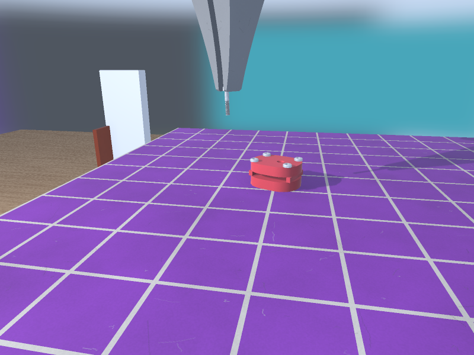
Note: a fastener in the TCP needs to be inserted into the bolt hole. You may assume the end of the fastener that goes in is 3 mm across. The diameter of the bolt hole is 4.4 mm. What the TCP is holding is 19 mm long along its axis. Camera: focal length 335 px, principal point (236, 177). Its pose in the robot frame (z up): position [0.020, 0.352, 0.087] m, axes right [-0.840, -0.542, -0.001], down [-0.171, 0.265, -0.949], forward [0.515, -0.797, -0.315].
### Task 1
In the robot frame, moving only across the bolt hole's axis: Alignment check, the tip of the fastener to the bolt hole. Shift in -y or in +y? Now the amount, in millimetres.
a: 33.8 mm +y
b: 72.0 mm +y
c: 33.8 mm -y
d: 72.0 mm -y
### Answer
c

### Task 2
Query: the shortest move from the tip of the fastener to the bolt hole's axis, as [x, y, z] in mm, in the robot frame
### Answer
[-25.0, -33.8, 0.0]

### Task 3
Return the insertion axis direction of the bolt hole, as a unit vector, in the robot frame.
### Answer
[0.00, 0.00, -1.00]

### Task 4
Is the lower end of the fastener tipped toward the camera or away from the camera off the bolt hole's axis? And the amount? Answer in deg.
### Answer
Can't tell exactly from this view: probably between 21.0° toward and 22.0° away. I'd look again from closer, or from another side.

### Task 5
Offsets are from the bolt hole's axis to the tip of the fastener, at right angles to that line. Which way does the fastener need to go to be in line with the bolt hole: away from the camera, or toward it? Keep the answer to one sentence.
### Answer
It needs to go away from the camera.

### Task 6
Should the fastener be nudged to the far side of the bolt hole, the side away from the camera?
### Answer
Yes

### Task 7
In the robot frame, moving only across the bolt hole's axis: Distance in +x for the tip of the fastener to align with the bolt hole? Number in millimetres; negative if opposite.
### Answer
-25.0

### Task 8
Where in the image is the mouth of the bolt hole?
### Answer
(280, 161)

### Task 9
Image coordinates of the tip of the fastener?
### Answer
(227, 115)

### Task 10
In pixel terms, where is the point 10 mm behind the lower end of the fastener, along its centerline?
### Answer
(227, 100)

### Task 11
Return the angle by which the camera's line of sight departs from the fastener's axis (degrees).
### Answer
83.4°

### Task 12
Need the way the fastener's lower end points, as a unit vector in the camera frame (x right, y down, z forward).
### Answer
[0.04, 0.95, 0.30]

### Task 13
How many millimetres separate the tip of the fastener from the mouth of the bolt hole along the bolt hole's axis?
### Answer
37.1 mm

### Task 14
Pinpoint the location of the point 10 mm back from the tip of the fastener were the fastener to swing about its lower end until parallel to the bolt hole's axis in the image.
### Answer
(227, 100)

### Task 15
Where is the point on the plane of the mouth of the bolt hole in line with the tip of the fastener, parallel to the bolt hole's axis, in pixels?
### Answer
(228, 167)
